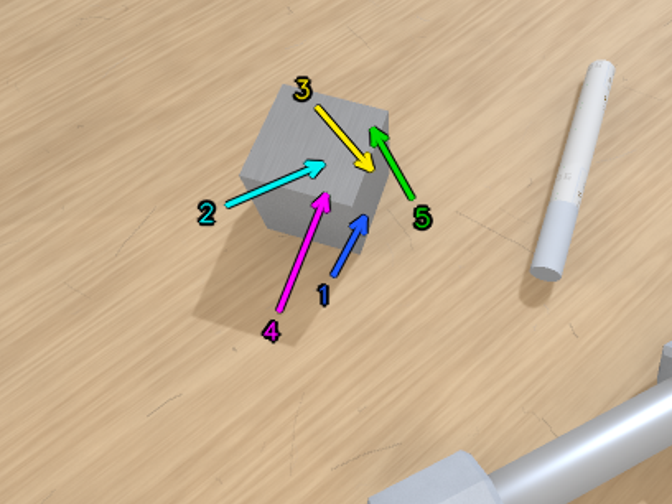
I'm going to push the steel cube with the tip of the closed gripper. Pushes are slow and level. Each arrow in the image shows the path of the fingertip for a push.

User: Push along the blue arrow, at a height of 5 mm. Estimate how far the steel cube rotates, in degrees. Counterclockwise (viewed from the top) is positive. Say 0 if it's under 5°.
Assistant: 34
